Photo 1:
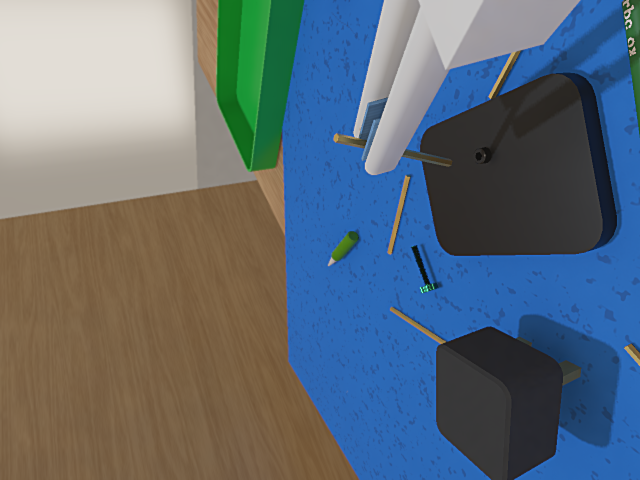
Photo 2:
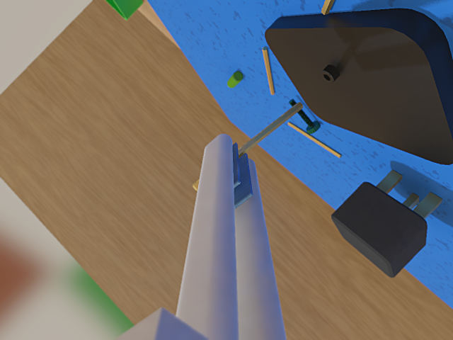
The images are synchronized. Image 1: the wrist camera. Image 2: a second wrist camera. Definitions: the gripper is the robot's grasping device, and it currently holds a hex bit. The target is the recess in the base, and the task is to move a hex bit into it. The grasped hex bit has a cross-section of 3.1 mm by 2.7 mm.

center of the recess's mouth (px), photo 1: [478, 156]
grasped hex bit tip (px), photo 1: [449, 163]
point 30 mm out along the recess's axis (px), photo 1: [419, 166]
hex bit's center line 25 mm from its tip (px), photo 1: [402, 152]
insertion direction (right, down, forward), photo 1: [0.89, -0.20, 0.40]
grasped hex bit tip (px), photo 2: [300, 104]
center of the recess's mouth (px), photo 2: [326, 77]
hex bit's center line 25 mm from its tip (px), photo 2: [255, 140]
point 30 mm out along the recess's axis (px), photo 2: [274, 130]
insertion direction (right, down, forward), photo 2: [0.70, -0.72, 0.00]
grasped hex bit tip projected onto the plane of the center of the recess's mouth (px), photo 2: [326, 78]
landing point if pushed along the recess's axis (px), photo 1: [477, 158]
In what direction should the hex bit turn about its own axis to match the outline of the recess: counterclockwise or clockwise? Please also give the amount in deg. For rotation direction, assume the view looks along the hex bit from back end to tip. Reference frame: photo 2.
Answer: Can't tell exactly from this view: probably between 32° clockwise and 3° counterclockwise. I'd look again from closer, or from another side.
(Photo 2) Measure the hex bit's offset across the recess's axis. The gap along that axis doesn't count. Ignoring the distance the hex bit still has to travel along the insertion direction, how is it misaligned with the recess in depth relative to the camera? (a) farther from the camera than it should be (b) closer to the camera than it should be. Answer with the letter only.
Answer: a
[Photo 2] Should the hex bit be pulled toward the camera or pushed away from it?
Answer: pulled
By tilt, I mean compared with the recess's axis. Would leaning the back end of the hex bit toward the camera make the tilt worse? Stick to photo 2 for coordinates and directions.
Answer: Yes
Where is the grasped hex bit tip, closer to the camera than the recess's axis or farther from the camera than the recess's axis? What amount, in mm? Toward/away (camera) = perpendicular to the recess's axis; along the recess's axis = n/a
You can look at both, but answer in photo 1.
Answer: 1 mm farther
